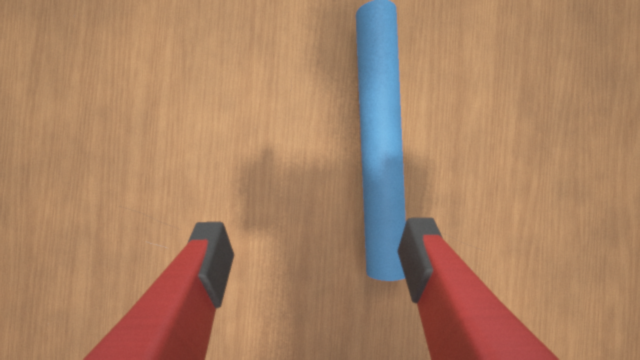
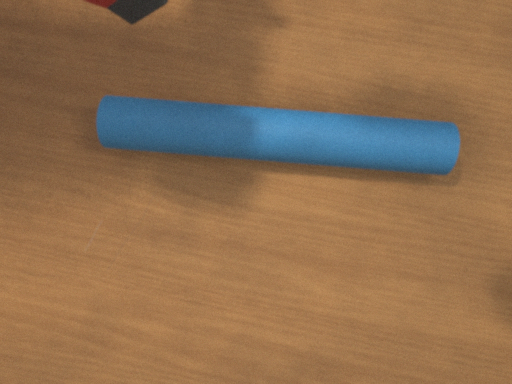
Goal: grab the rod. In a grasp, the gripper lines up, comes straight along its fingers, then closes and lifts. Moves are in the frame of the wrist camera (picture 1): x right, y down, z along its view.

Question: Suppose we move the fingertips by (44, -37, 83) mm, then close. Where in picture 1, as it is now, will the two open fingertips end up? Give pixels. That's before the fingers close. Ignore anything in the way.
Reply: (335, 157) and (428, 156)

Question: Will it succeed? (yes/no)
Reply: yes
